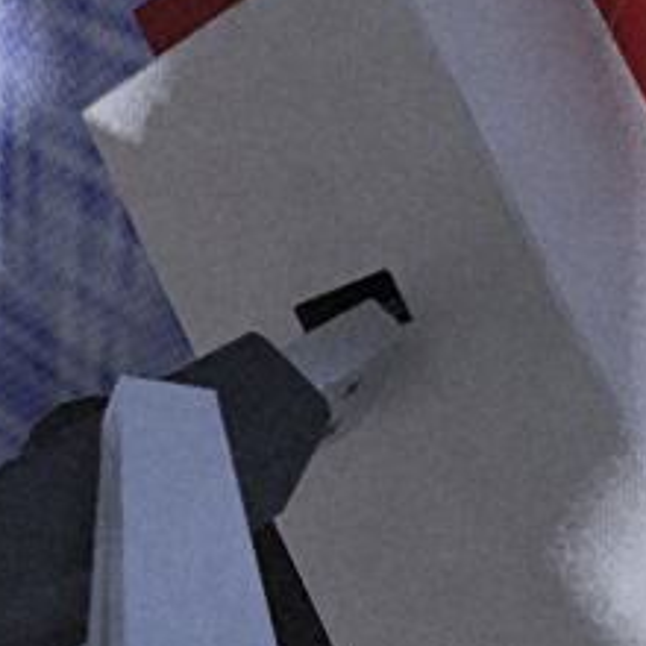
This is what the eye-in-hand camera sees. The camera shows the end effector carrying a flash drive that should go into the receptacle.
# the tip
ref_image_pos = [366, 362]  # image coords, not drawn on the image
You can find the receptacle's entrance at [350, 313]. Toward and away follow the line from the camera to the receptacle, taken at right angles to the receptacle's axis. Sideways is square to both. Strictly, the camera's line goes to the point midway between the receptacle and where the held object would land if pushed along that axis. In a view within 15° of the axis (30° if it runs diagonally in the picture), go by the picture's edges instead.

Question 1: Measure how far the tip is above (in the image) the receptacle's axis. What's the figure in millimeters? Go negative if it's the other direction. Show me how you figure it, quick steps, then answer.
Tip at [366, 362], receptacle at [350, 313]
Gap along the axis ≈ 1.5 mm
Pushed straight in, it lands at [377, 356]
Its miss has a component of 50.6 px toward the bottom of the picture
Scale that way ≈ 12.25 px/mm
Offset = 50.6 / 12.25 = 4.1 mm
=> -4.1
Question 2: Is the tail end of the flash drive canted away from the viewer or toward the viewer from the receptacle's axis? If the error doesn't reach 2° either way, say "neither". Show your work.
If it were straight, the flash drive would be seen about 46° from end-on
It's seen about 47° from end-on
Its tail end leans 47 - 46 = 1° away from the viewer, so its tip points toward the viewer
=> neither
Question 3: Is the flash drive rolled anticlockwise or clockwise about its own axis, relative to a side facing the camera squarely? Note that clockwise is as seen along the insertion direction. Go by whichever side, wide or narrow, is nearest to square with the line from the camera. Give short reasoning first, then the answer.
Across its tip, its midline runs from [347, 344] to [386, 381]
Square to the camera, that would run from [352, 339] to [381, 386]
So it's rolled about 22° anticlockwise
=> Anticlockwise
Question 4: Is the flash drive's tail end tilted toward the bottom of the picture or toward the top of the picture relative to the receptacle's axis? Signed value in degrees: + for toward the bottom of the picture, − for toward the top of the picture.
0
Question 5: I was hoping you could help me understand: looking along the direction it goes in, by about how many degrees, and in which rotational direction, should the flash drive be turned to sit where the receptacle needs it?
30° clockwise
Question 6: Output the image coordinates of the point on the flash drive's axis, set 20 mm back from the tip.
[195, 465]
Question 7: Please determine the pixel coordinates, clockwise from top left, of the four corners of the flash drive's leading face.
[372, 295], [412, 333], [361, 427], [324, 390]
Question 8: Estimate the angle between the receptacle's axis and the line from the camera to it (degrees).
45
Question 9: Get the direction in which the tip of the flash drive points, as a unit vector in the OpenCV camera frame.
[0.73, -0.28, 0.62]
